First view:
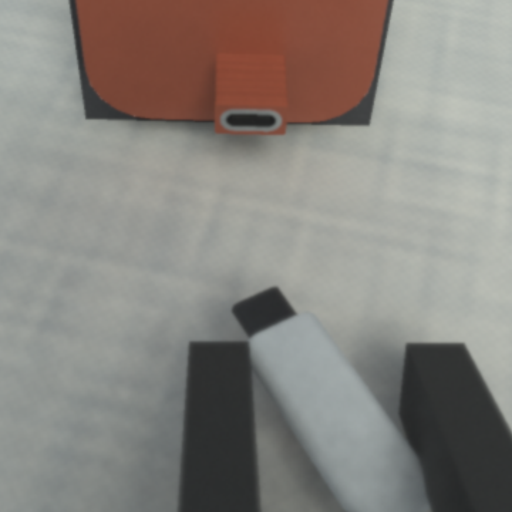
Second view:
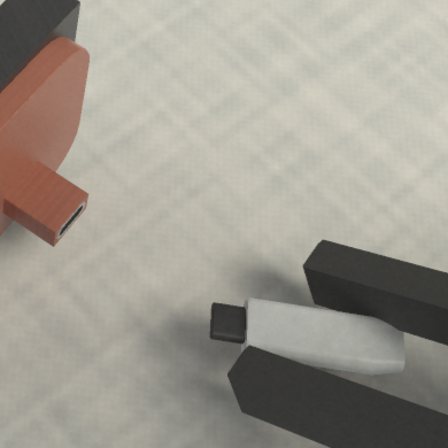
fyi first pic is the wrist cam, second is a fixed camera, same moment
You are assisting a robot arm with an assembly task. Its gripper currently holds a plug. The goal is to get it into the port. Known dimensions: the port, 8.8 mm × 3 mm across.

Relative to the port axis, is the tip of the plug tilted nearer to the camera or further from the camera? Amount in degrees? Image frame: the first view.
4 degrees nearer

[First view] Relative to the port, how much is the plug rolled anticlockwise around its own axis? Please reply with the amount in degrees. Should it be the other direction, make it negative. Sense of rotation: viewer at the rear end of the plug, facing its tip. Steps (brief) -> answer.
Across its tip, its midline runs from (230, 308) to (277, 287)
Matched to the port, that would run from (230, 308) to (277, 287)
So it's rolled about 0°
Final answer: 0

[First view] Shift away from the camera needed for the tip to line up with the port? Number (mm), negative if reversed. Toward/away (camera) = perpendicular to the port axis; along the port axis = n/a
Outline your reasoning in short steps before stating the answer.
The first view: tip at (254, 298), port at (251, 120)
The second view: tip at (211, 320), port at (71, 220)
Let g be the gap along the axis, d the offset away from the first view's camera, and s the offset to the right in the first view
s ≈ -0.1 mm
In the first view it looks 26.7 mm out along the axis: 0.68 g + 0.73 d = 26.7
In the second view it looks 35.9 mm out along the axis: 0.97 g + 0.21 d + 0.09 s = 35.9
Solving: g = 36.5 mm, d = 2.6 mm
Final answer: -2.6

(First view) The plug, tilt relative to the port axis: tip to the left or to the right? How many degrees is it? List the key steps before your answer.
Tip at (254, 298)
30 mm back along its center line: (364, 458)
If it were straight, that would be at (258, 482)
The difference has a component of 108.5 px to the right
At about 7.46 px/mm, that's 108.5 / 7.46 = 14.5 mm
Its rear end leans asin(14.5 / 30) = 29° that way, so its tip points to the left
Final answer: 29 degrees left
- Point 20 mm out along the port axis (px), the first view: (252, 205)
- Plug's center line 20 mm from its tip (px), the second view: (306, 335)
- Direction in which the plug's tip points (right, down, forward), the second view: [-0.99, -0.15, 0.02]
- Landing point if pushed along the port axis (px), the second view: (70, 226)
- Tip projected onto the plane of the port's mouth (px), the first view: (250, 132)
